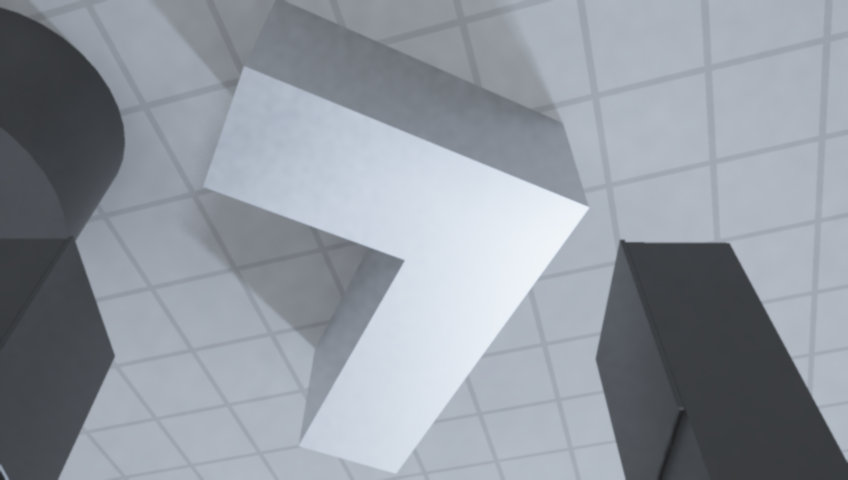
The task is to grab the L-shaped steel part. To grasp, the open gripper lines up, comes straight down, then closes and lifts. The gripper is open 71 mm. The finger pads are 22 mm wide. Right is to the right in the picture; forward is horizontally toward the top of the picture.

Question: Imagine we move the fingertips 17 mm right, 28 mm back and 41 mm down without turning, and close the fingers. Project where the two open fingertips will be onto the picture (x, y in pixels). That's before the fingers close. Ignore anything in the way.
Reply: (286, 267) and (631, 270)

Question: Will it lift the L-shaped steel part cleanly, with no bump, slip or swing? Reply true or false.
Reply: true
